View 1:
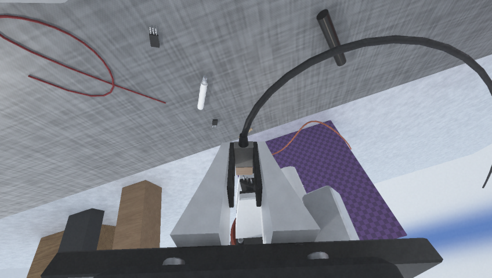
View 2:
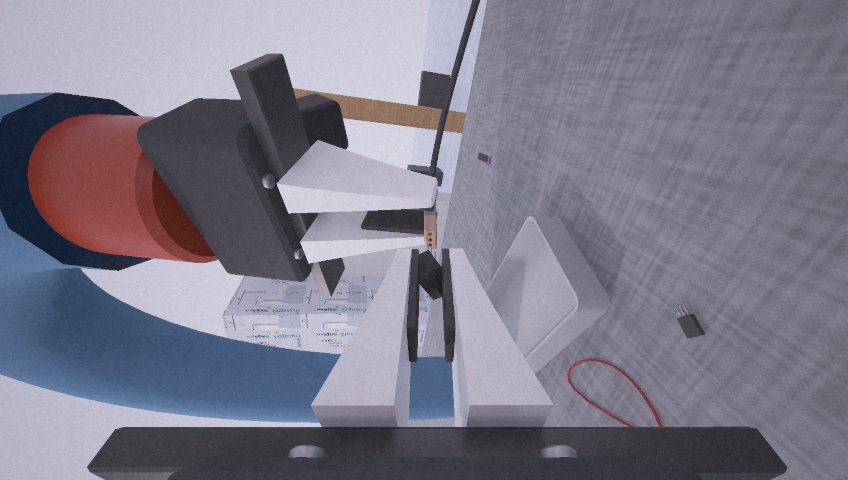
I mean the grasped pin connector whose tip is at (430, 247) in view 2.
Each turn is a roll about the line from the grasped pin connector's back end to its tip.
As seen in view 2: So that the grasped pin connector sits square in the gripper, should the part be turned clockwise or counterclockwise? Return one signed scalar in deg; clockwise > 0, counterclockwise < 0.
29.9
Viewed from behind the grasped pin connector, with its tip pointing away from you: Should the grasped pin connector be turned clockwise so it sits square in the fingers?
yes
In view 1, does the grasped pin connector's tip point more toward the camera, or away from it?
toward
